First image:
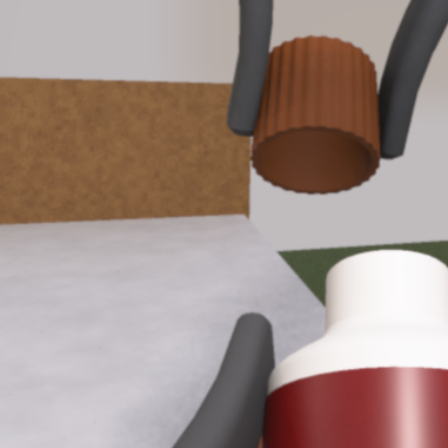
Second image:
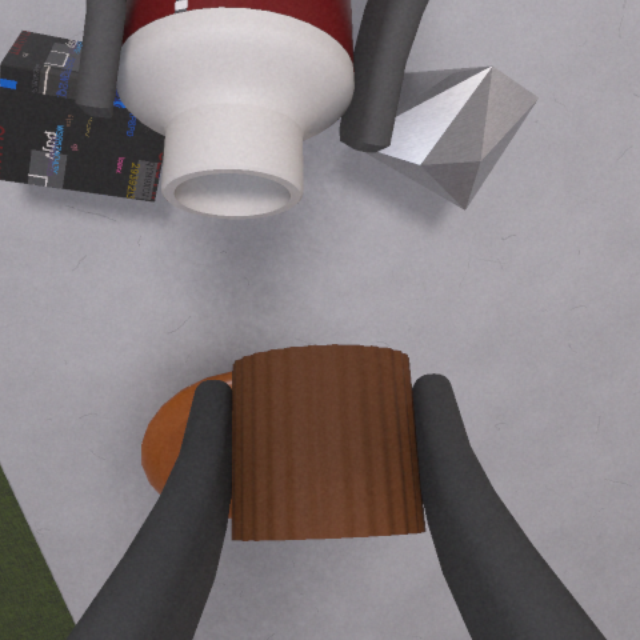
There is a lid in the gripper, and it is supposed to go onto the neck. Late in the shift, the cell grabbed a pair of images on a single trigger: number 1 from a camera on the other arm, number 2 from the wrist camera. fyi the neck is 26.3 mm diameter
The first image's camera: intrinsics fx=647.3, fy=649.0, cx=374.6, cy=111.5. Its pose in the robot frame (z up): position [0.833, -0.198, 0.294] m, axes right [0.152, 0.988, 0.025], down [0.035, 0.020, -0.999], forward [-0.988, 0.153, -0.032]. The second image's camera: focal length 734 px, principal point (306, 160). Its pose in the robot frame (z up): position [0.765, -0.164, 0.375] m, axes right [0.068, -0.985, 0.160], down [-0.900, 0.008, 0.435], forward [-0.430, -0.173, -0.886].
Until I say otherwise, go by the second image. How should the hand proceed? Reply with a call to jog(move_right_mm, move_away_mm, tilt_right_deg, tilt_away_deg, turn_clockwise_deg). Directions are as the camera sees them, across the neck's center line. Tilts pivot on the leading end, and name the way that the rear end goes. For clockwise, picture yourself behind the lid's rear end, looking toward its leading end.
jog(-16.1, -4.7, -2, 2, 0)
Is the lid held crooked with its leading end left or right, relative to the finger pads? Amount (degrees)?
Left, 1°
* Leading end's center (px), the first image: (315, 163)
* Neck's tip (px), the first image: (388, 277)
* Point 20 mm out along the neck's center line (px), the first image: (386, 195)
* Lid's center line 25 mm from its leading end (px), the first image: (318, 81)
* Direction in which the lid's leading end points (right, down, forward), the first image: [0.03, 0.80, -0.59]
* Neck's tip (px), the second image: (232, 196)
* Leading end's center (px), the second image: (320, 362)
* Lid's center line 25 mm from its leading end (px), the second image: (327, 521)
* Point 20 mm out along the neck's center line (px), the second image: (229, 303)
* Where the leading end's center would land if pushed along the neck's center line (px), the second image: (317, 205)
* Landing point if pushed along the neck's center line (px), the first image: (309, 279)
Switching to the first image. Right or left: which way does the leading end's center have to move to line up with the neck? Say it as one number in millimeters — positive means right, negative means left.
16.8
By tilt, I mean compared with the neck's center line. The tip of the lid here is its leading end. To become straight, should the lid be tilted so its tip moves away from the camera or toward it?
It should be tilted so its tip moves toward the camera.
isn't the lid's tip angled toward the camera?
no
